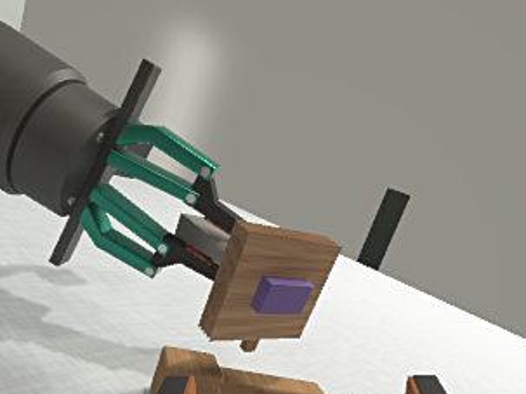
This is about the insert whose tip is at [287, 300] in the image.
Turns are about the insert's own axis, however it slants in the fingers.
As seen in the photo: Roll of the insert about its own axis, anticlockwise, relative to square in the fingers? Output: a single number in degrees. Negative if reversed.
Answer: 10

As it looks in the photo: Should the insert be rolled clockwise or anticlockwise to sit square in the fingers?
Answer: Clockwise

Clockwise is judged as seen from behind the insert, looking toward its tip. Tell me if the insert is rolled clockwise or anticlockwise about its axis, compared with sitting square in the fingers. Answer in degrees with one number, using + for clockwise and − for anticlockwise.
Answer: 10
